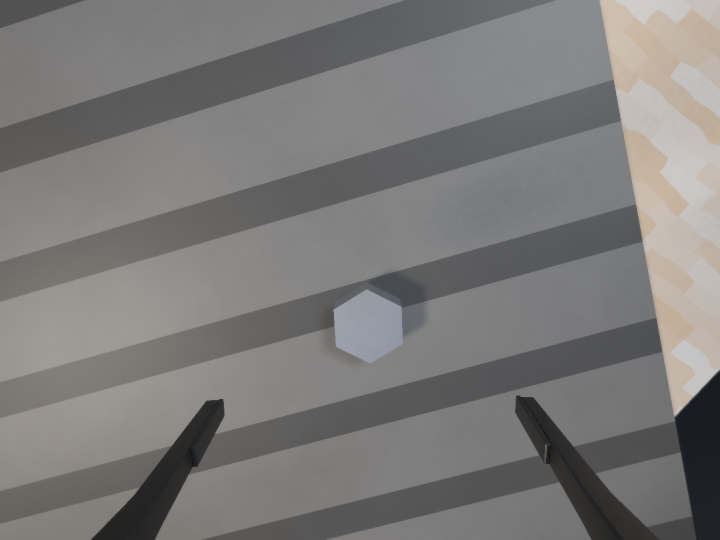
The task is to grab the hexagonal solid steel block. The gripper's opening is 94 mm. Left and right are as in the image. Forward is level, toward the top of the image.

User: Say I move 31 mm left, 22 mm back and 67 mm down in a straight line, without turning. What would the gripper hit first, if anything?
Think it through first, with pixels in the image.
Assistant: Path of the gripper's tip: (369, 405) to (300, 381)
Height above the table: 93 mm to 26 mm
Nothing is in the way.
Answer: Nothing
